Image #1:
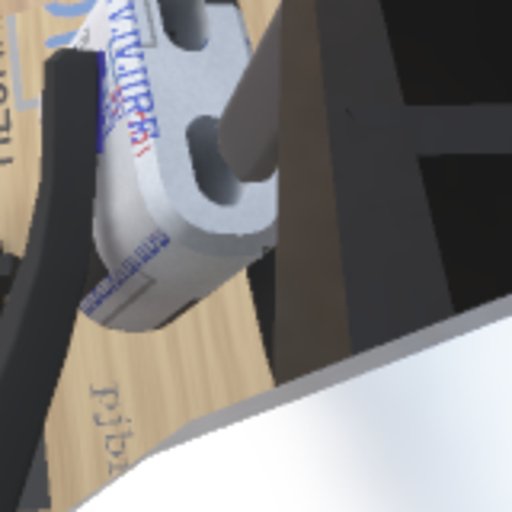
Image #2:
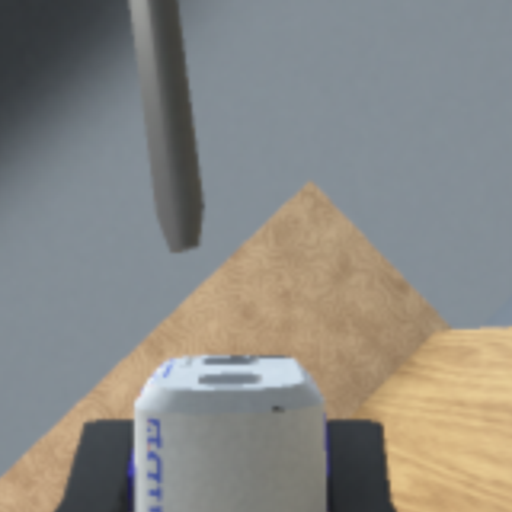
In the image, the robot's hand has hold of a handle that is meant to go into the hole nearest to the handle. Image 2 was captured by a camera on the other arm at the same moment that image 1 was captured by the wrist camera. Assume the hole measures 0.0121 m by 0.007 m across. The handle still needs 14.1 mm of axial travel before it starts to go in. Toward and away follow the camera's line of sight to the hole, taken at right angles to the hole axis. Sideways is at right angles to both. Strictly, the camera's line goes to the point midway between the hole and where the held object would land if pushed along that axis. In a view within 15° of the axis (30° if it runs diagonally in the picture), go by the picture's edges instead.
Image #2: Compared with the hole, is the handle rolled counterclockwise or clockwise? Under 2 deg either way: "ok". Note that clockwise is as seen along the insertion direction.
Counterclockwise
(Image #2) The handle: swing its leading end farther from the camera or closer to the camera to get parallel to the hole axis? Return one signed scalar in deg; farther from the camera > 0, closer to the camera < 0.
+5
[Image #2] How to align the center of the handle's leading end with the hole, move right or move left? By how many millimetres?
Right, 5 mm
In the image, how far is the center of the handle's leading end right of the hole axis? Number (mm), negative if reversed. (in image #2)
-5
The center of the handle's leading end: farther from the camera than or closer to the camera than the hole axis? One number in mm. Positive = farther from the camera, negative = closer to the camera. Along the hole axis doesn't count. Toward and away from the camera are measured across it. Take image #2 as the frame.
-6
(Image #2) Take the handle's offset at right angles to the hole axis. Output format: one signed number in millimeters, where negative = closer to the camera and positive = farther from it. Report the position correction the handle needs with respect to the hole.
6
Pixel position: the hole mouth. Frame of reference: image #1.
[216, 160]
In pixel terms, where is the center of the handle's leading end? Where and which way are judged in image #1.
[235, 163]
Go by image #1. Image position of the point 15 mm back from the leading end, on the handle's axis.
[271, 102]
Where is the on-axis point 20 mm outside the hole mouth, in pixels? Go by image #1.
[280, 97]
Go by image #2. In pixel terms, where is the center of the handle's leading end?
[184, 249]
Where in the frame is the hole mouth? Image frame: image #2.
[230, 379]
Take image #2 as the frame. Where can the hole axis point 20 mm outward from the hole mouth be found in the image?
[226, 192]
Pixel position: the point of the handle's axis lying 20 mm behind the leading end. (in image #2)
[160, 59]
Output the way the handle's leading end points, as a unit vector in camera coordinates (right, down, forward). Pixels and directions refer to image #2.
[0.13, 0.99, -0.06]
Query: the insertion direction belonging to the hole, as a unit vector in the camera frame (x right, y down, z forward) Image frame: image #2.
[0.02, 1.00, 0.02]
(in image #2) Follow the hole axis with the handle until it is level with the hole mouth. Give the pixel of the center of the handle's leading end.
[187, 386]
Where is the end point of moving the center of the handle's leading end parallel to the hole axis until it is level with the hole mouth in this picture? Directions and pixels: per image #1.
[193, 203]
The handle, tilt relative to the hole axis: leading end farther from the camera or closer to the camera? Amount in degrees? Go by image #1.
Farther, 2 deg
